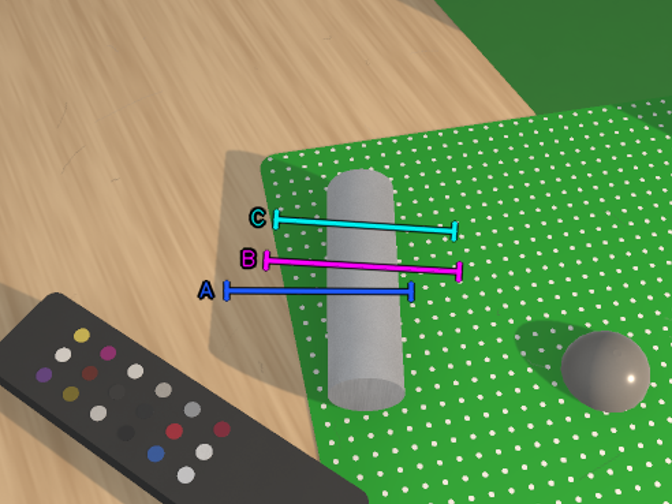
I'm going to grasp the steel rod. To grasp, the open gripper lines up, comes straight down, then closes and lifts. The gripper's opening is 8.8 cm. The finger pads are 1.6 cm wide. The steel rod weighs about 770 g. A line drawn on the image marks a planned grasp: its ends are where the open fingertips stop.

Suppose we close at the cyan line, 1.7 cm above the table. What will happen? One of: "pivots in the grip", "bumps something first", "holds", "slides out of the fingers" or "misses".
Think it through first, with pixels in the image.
Open fingertips: (276, 219) and (454, 231)
Way in: clear.
The fingers overlap it by 1.7 cm from their tips.
Width at the pads: 3.4 cm
Once gripped, the pads press on it about 5° from head-on.
Weight: about 770 g
Center of mass: (362, 284), 3.5 cm horizontally from the middle of where it's gripped
That's more twist than the pads can resist.
Answer: pivots in the grip
